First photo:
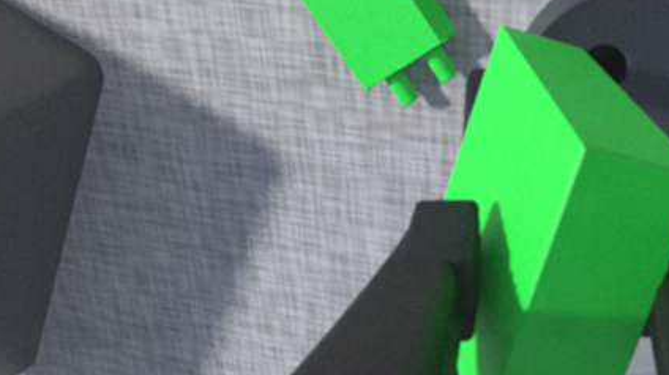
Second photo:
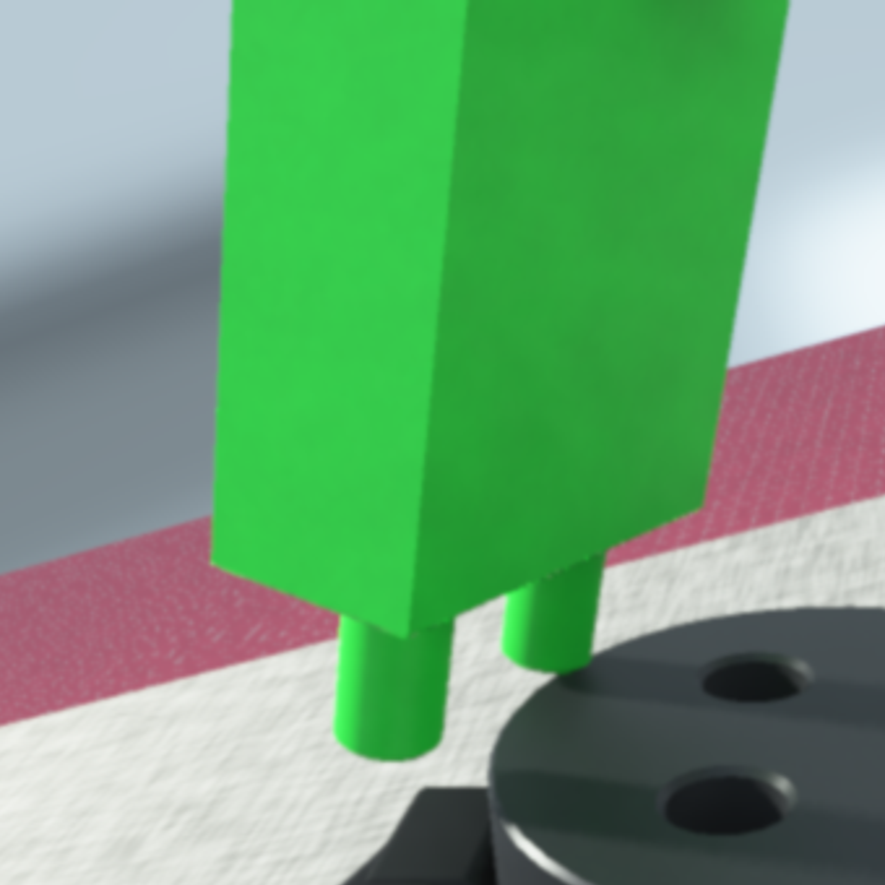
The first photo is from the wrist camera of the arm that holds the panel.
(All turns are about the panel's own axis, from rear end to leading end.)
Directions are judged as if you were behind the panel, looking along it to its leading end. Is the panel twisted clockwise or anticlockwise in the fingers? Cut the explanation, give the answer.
clockwise

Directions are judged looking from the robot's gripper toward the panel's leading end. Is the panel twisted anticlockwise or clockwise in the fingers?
clockwise
